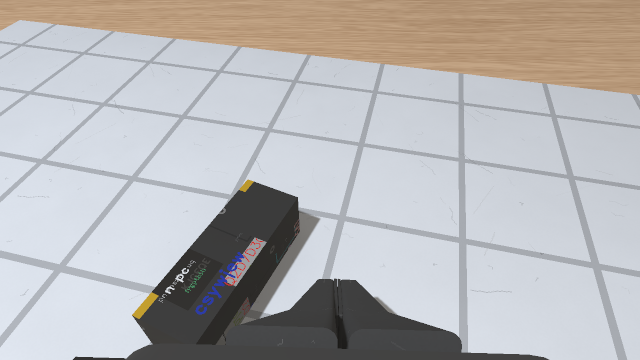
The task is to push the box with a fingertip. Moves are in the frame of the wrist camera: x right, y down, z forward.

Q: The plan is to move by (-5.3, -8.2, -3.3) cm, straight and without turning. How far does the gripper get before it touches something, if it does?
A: All the way
